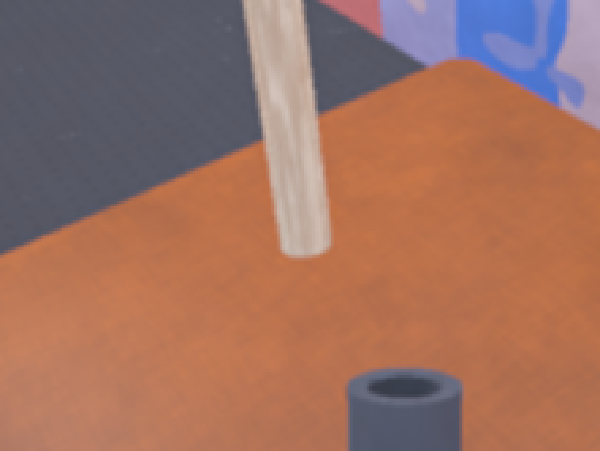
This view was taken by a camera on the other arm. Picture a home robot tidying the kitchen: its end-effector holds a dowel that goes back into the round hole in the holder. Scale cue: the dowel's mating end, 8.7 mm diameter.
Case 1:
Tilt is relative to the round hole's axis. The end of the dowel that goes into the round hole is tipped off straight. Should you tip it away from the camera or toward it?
toward
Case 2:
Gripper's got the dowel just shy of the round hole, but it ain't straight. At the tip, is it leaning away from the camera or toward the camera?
Away
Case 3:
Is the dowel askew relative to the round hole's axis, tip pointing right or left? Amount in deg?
right, 6°
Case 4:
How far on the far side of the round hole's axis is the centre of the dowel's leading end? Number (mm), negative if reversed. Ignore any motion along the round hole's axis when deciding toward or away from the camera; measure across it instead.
25.0
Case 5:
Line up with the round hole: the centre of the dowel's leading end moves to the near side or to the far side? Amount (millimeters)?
near side, 25.0 mm
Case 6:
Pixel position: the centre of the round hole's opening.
[404, 384]
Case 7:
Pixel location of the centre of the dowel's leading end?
[306, 245]
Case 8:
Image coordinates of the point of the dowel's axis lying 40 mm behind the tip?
[274, 12]
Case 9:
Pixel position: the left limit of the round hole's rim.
[367, 385]
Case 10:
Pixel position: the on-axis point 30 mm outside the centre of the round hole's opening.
[404, 179]
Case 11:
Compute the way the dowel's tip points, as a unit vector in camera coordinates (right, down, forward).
[0.08, 0.91, 0.40]
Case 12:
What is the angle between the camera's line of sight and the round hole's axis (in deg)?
72°
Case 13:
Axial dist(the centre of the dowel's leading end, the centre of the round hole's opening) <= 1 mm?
no
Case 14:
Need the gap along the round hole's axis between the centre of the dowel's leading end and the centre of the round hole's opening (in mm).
16.9 mm
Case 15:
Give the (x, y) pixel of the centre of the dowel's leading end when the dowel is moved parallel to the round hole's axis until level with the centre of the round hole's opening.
[307, 341]
